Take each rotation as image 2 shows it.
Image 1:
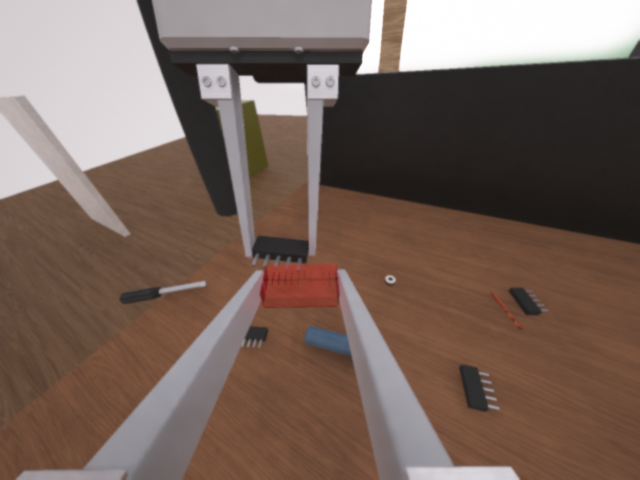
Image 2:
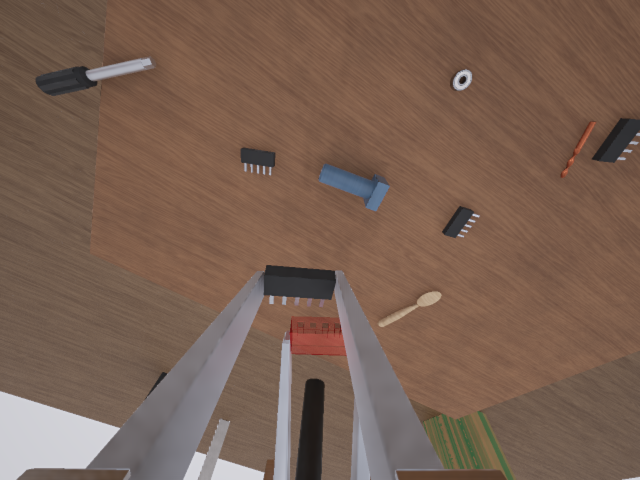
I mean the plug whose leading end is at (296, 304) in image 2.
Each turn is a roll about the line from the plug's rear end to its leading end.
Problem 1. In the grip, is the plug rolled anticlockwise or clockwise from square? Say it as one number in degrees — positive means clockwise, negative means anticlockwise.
-2

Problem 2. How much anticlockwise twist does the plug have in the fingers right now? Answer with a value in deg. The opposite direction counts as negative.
2
